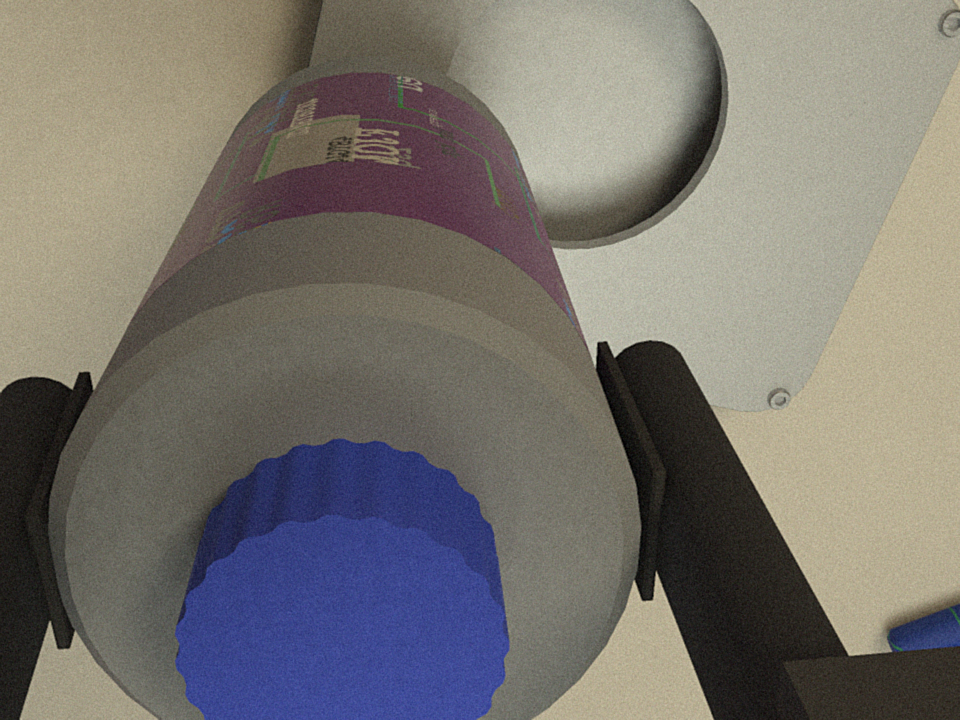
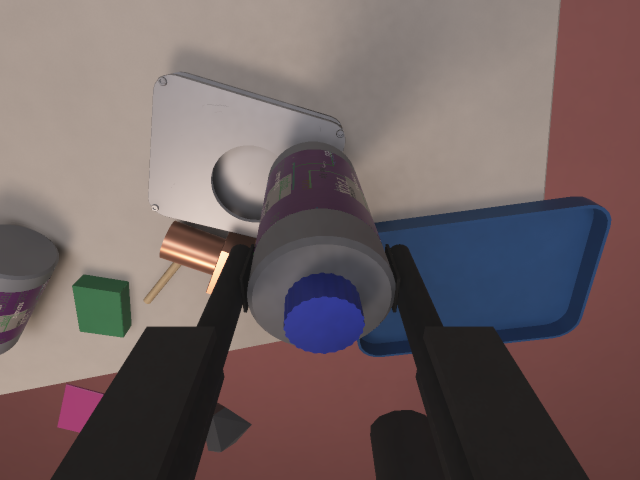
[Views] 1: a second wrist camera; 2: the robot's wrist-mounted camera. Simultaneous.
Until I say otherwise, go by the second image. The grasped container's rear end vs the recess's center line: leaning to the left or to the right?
Right
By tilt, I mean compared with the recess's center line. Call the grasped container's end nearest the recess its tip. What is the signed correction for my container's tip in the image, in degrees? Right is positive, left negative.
3°
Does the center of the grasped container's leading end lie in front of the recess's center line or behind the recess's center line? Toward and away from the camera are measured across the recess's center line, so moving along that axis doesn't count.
In front
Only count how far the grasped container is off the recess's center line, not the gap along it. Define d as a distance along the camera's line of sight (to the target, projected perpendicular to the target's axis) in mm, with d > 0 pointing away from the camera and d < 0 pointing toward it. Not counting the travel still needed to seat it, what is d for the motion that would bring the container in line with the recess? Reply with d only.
20.4
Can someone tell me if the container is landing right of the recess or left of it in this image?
It's landing right of it.
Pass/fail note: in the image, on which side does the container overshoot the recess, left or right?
Right
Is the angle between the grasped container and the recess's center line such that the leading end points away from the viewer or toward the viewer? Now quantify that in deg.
Toward, 2 degrees
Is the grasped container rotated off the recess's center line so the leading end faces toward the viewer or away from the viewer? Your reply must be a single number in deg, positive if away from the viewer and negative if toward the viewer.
-2
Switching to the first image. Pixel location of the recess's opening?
[585, 114]
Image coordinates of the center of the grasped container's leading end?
[373, 211]
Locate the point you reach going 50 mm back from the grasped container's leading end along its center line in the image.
[365, 325]
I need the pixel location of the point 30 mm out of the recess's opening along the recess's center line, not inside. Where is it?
[618, 165]
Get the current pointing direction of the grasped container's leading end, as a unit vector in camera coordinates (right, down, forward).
[-0.06, -0.43, 0.90]
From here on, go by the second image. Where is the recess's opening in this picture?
[252, 186]
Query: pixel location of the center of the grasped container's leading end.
[312, 184]
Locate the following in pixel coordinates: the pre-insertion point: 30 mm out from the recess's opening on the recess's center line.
[244, 203]
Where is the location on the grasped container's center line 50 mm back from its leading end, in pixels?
[315, 224]
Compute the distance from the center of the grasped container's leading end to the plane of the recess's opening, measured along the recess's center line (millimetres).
22.3 mm
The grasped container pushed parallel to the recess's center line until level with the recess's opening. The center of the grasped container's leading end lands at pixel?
[312, 172]
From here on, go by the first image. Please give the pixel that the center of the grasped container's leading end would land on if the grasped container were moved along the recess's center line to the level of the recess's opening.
[370, 170]
